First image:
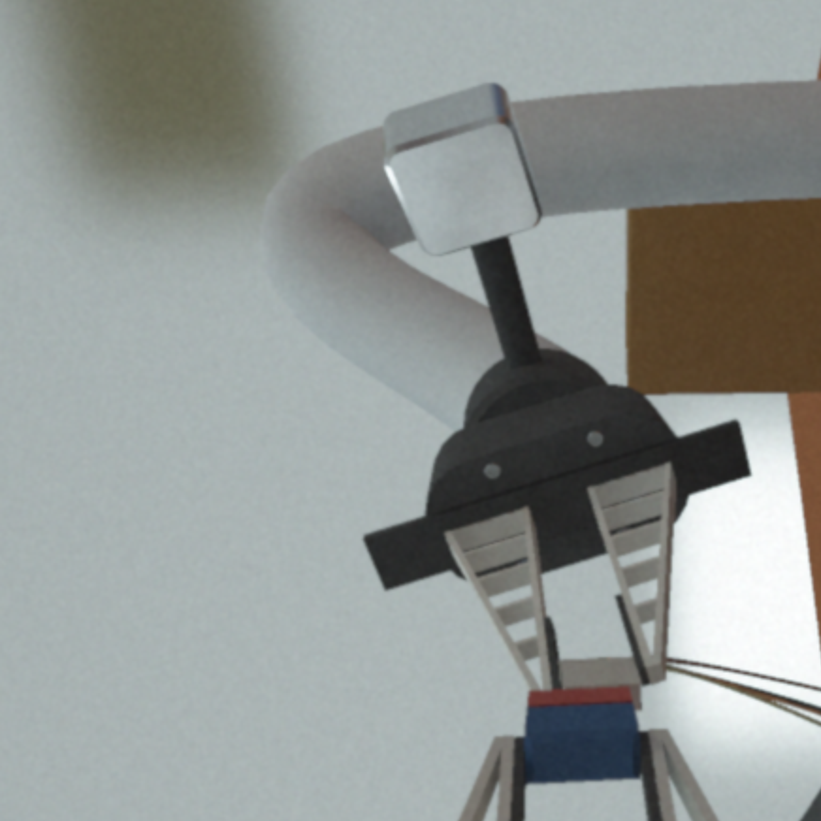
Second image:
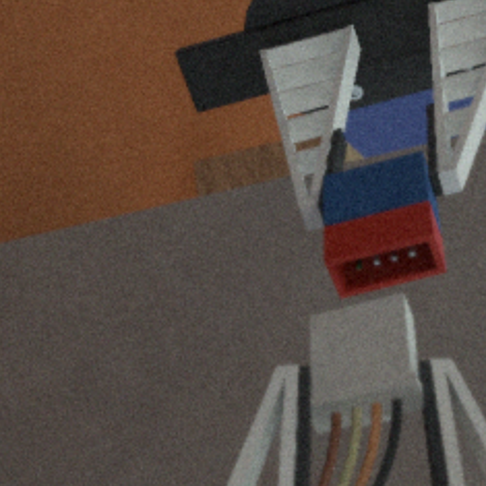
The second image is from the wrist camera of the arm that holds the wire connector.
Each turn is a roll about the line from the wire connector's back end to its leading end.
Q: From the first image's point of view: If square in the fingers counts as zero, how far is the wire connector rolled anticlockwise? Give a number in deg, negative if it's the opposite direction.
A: -16

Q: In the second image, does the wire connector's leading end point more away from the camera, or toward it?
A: Away
